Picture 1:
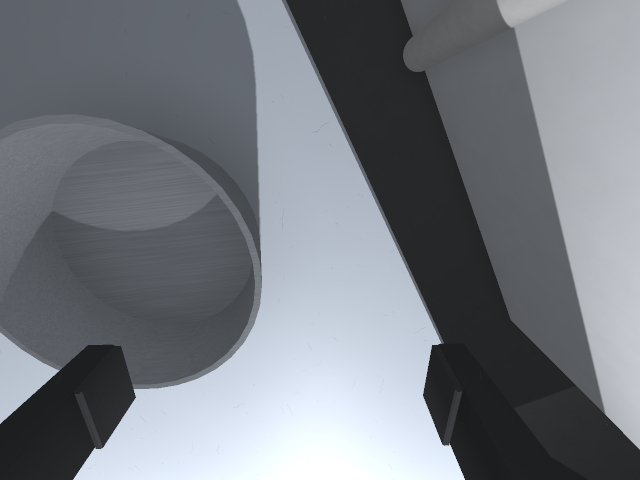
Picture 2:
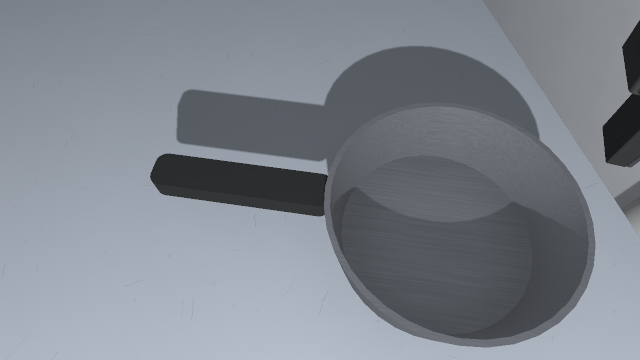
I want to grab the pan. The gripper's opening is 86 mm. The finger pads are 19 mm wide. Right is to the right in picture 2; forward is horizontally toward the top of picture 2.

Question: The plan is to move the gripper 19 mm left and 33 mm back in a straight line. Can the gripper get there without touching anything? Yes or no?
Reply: Yes
